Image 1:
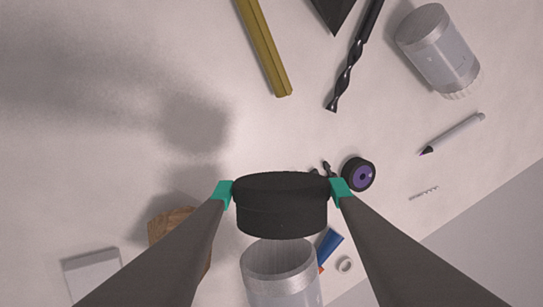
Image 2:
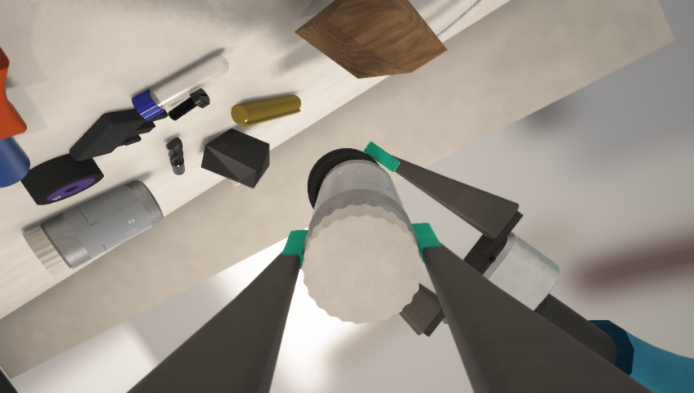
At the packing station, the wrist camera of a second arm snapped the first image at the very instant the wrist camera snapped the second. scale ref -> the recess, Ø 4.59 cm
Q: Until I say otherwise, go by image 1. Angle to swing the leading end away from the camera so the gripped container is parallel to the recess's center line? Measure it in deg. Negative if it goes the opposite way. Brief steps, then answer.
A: Leading end at (276, 251)
30 mm back along its center line: (284, 296)
If it were straight, that would be at (278, 301)
The difference has a component of 3.8 px further from the camera
At about 1.04 px/mm, that's 3.8 / 1.04 = 3.7 mm
Its tail end leans asin(3.7 / 30) = 7° that way, so its leading end points nearer to the camera
Answer: 7
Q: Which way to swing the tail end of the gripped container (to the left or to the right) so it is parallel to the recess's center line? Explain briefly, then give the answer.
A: Leading end at (276, 251)
30 mm back along its center line: (284, 296)
If it were straight, that would be at (278, 301)
The difference has a component of 6.5 px to the right
At about 1.7 px/mm, that's 6.5 / 1.7 = 3.8 mm
Its tail end leans asin(3.8 / 30) = 7° that way, so its leading end points to the left
Answer: left
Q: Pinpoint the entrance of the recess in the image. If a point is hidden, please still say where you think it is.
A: (281, 221)
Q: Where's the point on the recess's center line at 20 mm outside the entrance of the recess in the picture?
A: (282, 256)
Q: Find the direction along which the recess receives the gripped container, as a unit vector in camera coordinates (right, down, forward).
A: [-0.03, -0.99, -0.12]
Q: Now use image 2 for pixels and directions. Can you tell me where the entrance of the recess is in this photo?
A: (351, 194)
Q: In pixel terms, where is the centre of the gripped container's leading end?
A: (357, 196)
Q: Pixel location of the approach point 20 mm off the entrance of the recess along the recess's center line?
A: (357, 203)
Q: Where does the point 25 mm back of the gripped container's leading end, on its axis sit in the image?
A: (358, 210)
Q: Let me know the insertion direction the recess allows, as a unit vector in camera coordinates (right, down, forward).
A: [-0.17, -0.25, 0.95]
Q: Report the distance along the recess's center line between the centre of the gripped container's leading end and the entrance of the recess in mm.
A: 18.5 mm
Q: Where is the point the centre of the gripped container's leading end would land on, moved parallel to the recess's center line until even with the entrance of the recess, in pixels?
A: (351, 188)
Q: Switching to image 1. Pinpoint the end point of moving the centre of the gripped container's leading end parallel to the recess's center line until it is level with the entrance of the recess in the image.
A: (275, 220)
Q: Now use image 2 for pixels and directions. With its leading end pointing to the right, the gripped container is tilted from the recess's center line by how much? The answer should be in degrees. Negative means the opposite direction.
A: 10
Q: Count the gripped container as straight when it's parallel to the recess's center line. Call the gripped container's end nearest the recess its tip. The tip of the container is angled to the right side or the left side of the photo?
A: It is angled to the right side.
